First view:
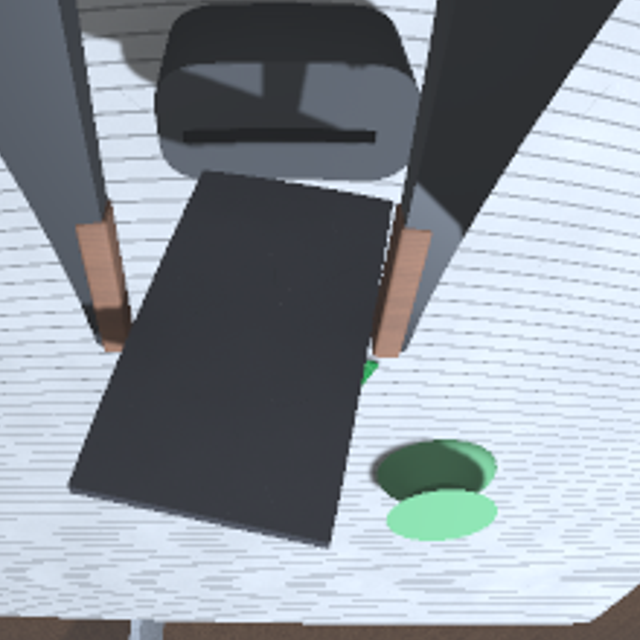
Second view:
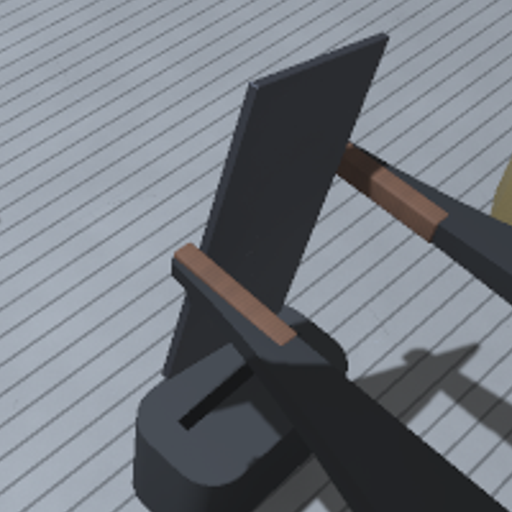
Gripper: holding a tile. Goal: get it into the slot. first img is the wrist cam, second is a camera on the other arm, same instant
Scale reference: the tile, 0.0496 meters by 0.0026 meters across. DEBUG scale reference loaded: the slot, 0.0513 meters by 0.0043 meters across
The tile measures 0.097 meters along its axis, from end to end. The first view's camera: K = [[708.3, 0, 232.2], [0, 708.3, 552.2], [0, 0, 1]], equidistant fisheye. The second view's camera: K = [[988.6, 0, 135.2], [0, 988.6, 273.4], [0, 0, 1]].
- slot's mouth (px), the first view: [279, 135]
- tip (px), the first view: [297, 186]
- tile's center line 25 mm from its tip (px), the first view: [277, 247]
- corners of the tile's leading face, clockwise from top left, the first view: [203, 169], [393, 200], [392, 207], [203, 177]
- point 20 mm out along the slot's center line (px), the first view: [281, 176]
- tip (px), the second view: [223, 342]
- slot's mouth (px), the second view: [241, 376]
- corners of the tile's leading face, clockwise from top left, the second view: [161, 375], [274, 307], [280, 312], [167, 381]
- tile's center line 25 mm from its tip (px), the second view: [244, 282]
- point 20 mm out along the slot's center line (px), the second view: [249, 339]
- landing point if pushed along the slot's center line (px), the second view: [218, 372]
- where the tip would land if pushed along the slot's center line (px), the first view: [295, 152]
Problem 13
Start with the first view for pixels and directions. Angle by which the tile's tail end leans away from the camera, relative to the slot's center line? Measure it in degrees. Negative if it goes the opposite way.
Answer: 0
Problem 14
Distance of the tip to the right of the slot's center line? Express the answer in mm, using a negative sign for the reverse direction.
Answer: 3.9
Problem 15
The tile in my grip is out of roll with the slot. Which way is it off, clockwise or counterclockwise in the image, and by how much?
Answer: Clockwise, by 2°.
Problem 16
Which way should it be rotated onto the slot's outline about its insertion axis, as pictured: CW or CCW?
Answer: CCW
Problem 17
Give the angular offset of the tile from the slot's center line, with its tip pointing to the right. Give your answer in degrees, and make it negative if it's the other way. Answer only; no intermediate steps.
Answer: 12
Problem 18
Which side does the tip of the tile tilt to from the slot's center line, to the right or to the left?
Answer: right
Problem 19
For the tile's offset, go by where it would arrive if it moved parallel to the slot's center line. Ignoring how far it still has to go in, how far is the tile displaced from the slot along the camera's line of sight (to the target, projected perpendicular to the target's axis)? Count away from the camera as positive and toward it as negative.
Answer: +6.0 mm
